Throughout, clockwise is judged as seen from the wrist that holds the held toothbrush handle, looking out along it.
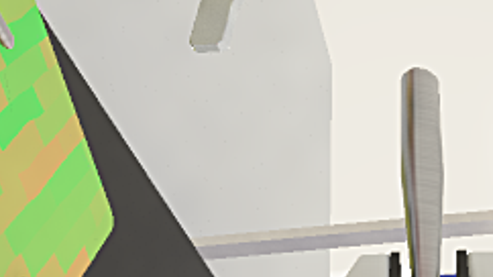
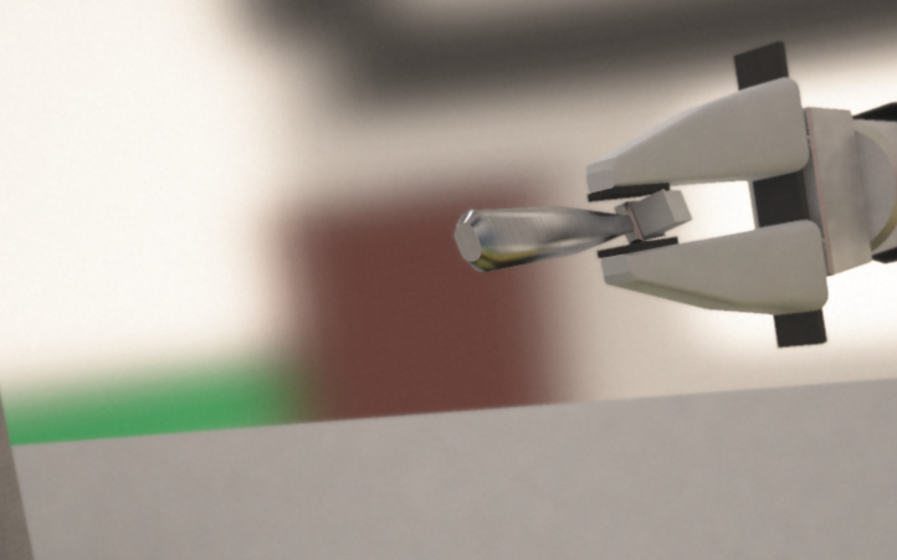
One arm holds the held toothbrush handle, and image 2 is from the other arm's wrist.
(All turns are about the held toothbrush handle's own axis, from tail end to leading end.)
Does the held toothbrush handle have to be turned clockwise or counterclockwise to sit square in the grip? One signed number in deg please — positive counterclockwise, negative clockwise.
13
